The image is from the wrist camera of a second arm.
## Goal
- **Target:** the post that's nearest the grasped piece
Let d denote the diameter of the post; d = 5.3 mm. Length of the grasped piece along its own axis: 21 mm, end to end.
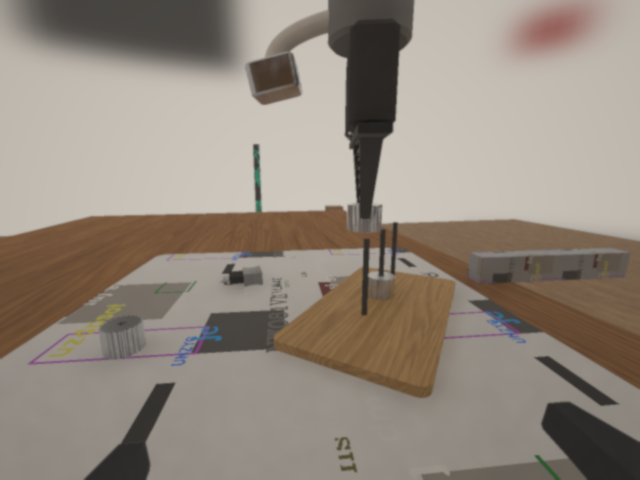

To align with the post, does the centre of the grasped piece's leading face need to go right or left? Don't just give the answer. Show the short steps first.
Bottom at (363, 229), post at (366, 239)
Gap along the axis ≈ 8.7 mm
Pushed straight on, it lands at (363, 239)
Its miss has a component of 3.2 px left
Scale that way ≈ 1.21 px/mm
Offset = 3.2 / 1.21 = 2.6 mm
=> Right
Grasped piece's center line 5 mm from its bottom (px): (364, 223)
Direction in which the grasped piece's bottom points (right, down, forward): [0.00, 0.98, 0.21]
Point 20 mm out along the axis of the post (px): (367, 215)
